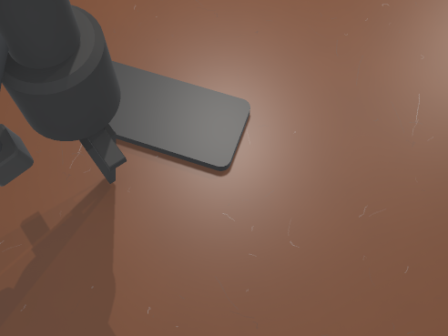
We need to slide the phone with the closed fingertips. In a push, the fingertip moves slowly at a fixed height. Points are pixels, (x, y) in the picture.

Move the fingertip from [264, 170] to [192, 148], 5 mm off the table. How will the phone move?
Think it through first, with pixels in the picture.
In the picture, it goes mostly left.
The center of mass is at [162, 113].
The push's line passes below the center of mass.
Pushing left, below the center of mass, turns it clockwise.
Answer: It slides, and turns clockwise by about 10° (seen from above).
